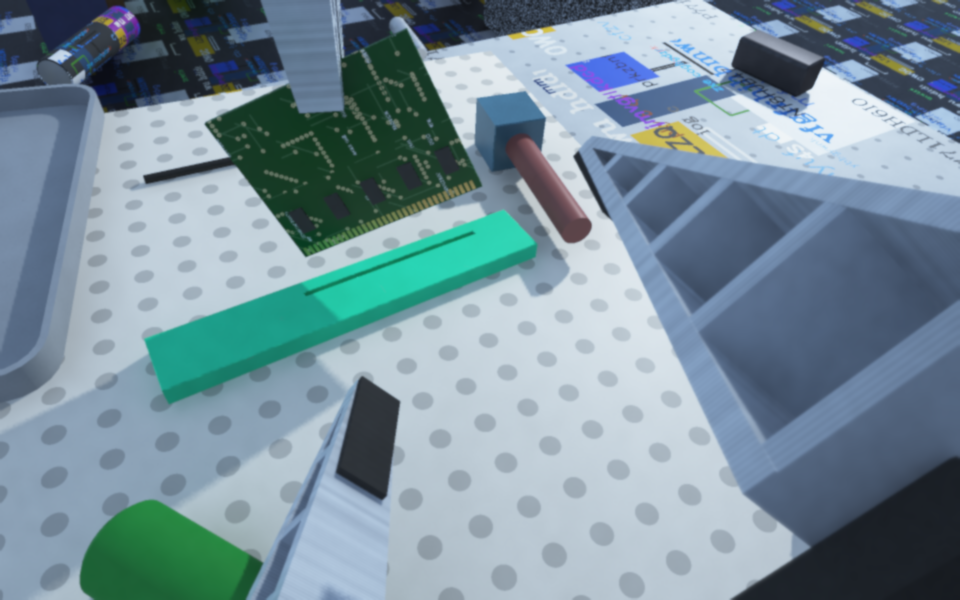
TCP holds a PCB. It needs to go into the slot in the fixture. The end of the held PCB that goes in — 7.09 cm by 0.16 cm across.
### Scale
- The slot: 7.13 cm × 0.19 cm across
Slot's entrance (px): (394, 261)
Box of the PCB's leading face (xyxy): [309, 185, 478, 256]
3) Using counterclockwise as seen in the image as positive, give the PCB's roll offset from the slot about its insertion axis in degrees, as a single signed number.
-26
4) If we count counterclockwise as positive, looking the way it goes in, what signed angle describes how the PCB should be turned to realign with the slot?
26°
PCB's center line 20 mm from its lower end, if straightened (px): (388, 176)
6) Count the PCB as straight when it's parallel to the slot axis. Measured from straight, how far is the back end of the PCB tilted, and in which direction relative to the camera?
8°, away from the camera
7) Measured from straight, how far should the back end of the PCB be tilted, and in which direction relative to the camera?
8°, toward the camera
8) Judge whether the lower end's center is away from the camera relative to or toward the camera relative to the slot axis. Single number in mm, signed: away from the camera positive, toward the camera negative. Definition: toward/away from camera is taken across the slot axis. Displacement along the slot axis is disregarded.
0.1
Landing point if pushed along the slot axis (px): (394, 261)
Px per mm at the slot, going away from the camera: 1.8
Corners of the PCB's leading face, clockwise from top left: (309, 253), (478, 185), (478, 188), (309, 256)
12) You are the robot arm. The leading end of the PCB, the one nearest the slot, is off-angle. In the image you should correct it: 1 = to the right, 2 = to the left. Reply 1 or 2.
2
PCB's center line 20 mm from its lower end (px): (364, 177)
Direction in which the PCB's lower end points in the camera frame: [0.38, 0.68, 0.62]
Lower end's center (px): (391, 222)
